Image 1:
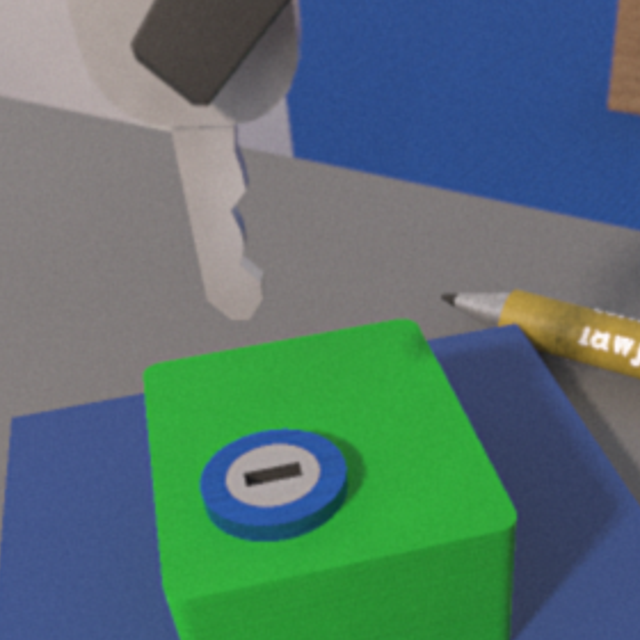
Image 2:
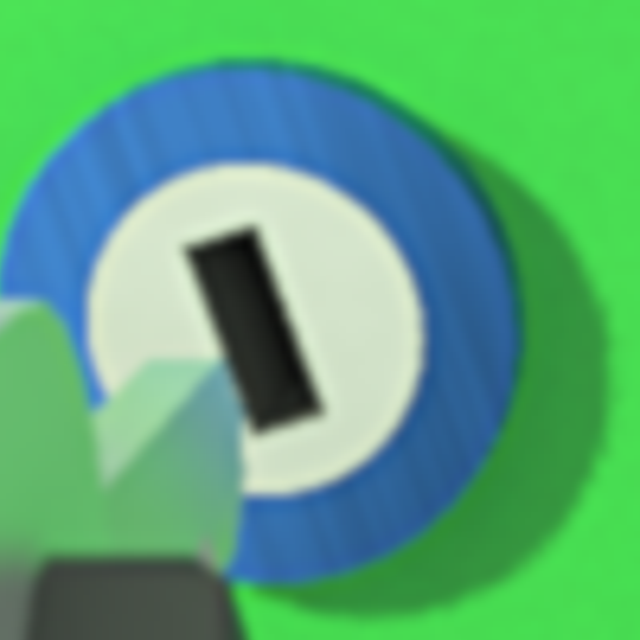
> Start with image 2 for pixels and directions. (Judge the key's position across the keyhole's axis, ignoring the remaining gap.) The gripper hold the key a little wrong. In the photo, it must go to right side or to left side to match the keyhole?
Left side
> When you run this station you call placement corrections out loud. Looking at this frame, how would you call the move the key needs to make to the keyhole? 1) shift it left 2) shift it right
1
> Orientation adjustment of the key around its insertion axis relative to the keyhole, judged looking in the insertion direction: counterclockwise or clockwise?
counterclockwise
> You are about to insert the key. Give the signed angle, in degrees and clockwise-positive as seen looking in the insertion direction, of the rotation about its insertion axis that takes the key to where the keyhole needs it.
-17°
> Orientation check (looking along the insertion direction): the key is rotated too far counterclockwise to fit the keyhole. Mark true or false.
False
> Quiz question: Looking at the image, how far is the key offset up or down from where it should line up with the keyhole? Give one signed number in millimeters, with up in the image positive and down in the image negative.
+0.9 mm
